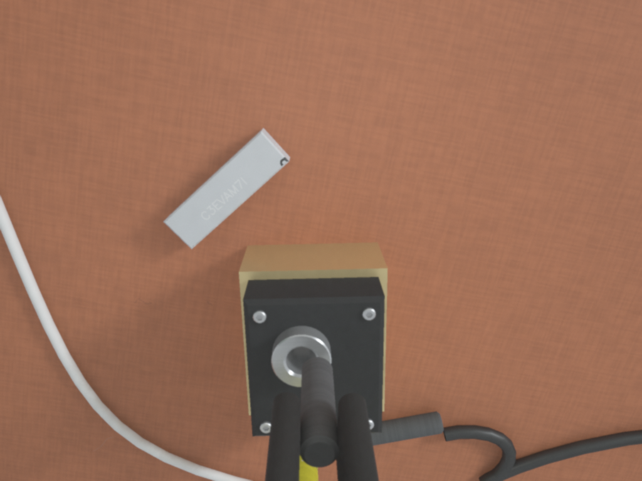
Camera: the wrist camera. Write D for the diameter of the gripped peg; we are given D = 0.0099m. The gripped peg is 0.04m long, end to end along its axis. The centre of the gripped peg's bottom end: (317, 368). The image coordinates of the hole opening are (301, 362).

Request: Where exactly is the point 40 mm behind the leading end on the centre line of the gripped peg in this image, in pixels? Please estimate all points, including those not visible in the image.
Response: (319, 454)
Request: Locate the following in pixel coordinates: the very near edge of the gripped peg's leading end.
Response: (317, 358)
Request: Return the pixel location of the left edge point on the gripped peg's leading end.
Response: (305, 368)
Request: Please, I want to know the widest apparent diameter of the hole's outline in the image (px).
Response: 31 px
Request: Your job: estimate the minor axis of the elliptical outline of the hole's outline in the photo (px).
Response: 27 px
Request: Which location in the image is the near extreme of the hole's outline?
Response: (301, 348)
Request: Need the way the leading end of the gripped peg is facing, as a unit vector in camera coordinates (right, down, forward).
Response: [-0.02, -0.32, 0.95]
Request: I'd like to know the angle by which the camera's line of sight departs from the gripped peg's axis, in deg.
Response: 31.6°
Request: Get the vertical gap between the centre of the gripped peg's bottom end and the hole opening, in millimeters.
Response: 6.3 mm
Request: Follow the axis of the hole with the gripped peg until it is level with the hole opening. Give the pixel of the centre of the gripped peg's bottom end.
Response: (316, 358)
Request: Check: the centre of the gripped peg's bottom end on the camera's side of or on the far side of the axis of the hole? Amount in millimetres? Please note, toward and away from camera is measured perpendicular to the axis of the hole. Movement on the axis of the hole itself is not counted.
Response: camera's side, 1.3 mm
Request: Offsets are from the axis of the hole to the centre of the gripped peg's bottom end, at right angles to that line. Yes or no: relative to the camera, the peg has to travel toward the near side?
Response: No
